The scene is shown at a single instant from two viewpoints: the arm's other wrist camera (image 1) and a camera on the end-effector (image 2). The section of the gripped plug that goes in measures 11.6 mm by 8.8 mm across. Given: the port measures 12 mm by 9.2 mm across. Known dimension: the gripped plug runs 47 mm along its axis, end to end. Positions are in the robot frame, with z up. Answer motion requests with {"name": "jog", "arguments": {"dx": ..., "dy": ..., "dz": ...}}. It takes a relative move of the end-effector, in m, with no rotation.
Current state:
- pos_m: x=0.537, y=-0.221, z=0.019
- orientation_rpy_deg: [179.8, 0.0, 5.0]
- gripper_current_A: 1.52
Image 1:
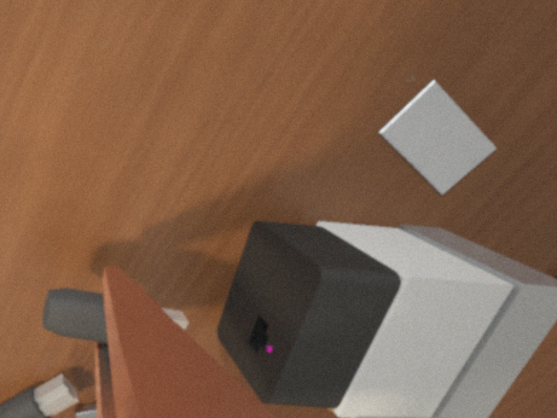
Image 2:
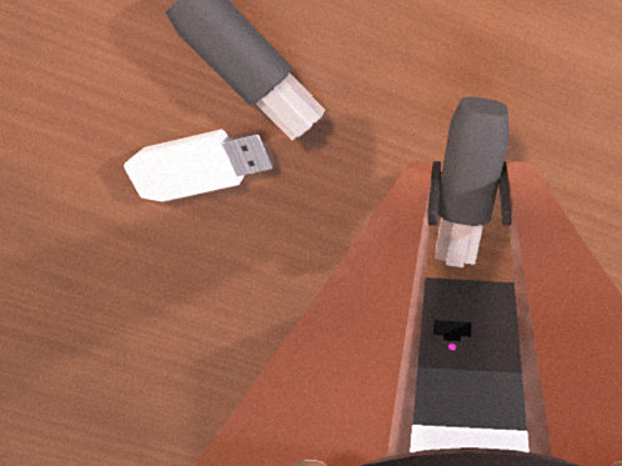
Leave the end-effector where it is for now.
{"name": "jog", "arguments": {"dx": 0.000, "dy": 0.000, "dz": 0.000}}
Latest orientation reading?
[179.8, 0.0, 5.0]
